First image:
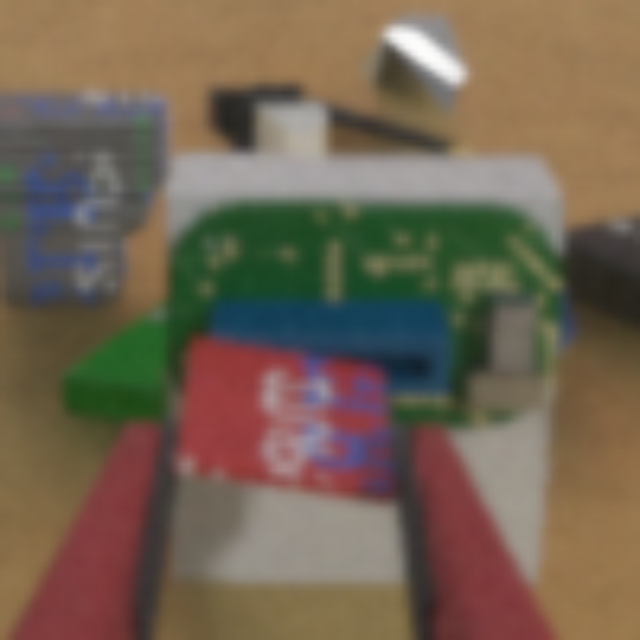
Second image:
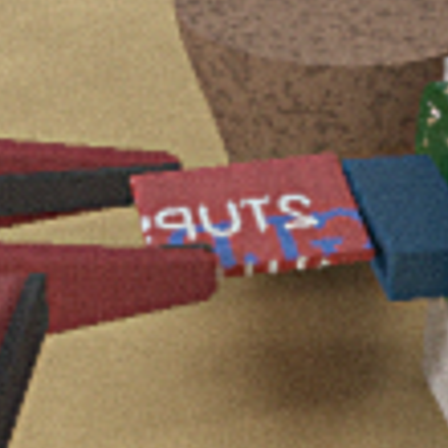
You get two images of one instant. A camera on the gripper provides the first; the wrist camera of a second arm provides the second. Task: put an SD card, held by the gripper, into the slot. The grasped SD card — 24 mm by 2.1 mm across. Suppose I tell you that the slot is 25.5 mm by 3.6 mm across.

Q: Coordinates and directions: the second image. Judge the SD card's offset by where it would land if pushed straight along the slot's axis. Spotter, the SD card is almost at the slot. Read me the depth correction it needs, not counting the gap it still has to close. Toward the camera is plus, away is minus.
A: +4.3 mm
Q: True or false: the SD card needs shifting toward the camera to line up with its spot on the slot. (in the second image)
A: True
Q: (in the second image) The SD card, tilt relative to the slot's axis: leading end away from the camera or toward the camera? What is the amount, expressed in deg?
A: toward, 1°
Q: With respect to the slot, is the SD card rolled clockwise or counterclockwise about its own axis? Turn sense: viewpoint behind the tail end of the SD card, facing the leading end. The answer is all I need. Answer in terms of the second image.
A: clockwise
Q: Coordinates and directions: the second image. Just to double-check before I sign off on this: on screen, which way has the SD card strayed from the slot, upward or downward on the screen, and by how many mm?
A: Upward, 3.7 mm
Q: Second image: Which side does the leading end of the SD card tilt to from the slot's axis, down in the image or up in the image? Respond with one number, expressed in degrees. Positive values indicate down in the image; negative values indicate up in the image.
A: -3
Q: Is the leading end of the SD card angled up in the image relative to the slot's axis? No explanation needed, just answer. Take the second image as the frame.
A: yes
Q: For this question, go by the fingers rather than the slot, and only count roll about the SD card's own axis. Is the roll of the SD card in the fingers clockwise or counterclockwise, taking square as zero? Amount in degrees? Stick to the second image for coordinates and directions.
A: clockwise, 10°
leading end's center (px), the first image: (286, 359)
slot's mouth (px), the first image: (330, 368)
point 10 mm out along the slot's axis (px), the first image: (332, 398)
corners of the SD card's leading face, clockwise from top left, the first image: (193, 336), (381, 368), (377, 383), (190, 351)
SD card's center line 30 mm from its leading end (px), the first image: (285, 473)
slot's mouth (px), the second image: (364, 228)
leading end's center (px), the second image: (353, 204)
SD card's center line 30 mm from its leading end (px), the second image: (155, 227)
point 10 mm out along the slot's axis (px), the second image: (298, 232)
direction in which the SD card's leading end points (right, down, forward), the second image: [0.98, -0.11, 0.18]
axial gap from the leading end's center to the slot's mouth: 0.3 mm
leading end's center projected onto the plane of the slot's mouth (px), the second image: (355, 203)
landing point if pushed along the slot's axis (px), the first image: (286, 359)
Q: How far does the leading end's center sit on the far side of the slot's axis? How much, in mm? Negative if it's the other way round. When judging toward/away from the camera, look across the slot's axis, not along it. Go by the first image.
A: -1.4
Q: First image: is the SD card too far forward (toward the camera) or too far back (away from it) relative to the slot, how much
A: too far forward, 1.4 mm
